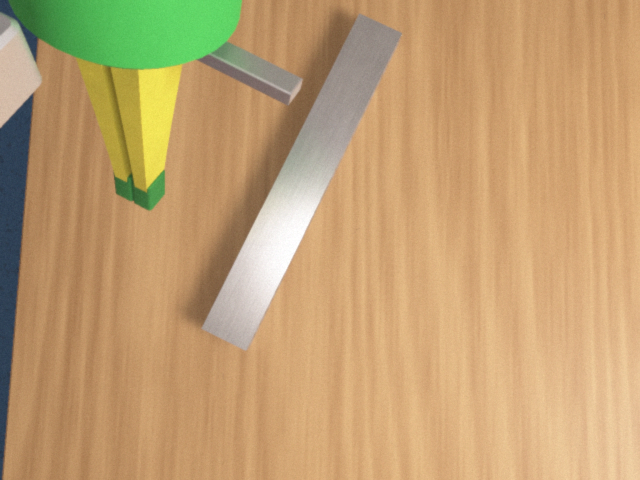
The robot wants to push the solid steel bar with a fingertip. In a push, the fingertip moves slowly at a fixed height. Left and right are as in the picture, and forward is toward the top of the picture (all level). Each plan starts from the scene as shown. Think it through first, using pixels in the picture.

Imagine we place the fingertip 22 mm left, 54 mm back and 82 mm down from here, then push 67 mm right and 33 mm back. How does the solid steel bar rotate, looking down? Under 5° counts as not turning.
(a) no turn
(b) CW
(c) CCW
Center of mass: (304, 179)
Path: (144, 296) to (245, 347)
Looking along the push, its line passes 118 mm right of the center of mass.
Pushing on the right turns it counterclockwise.
Answer: c

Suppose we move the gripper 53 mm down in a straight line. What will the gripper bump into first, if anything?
Path of the gripper's tip: (140, 193) to (168, 208)
Height above the table: 93 mm to 40 mm
Nothing is in the way.
Answer: Nothing

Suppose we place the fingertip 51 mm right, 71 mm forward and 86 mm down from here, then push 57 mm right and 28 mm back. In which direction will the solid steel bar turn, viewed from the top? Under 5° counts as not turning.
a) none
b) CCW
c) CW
Center of mass: (304, 179)
Path: (257, 114) to (340, 153)
Looking along the push, its line passes 27 mm left of the center of mass.
Pushing on the left turns it clockwise.
Answer: c

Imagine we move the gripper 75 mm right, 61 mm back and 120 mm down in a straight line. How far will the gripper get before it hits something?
Path of the gripper's tip: (140, 193) to (294, 305)
Height above the table: 93 mm to -27 mm
After 96 mm, a finger hits the solid steel bar at (240, 257).
Answer: About 96 mm

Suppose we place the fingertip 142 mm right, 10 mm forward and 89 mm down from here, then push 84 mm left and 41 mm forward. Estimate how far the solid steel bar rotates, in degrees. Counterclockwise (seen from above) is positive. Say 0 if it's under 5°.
Center of mass: (304, 179)
Path: (389, 202) to (268, 144)
Looking along the push, its line passes 12 mm right of the center of mass.
Pushing on the right turns it counterclockwise.
Answer: 27

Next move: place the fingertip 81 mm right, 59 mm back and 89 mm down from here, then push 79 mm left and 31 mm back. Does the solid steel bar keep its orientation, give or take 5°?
Center of mass: (304, 179)
Path: (300, 304) to (181, 350)
Looking along the push, its line passes 78 mm left of the center of mass.
Pushing on the left turns it clockwise.
Answer: No
